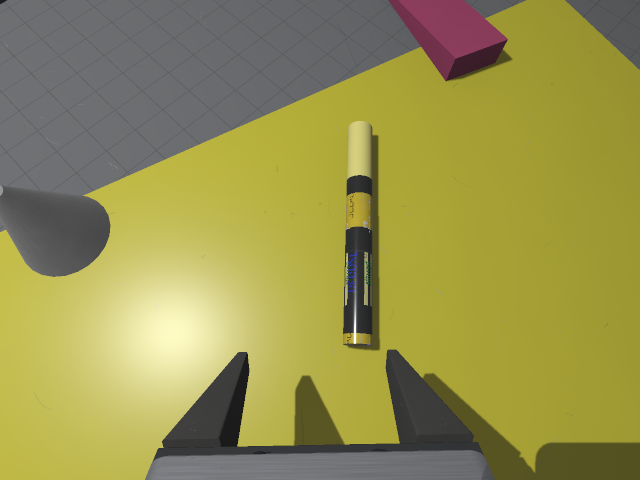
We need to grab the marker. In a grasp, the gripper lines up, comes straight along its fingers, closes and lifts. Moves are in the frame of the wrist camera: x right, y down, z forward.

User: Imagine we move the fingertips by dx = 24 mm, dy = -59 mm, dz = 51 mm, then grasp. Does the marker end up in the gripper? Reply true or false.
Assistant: false

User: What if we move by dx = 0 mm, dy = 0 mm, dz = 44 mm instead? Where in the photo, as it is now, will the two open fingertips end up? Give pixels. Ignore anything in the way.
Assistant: (263, 335) and (372, 333)

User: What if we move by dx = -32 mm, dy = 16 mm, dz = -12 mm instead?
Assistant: (162, 411) and (311, 409)
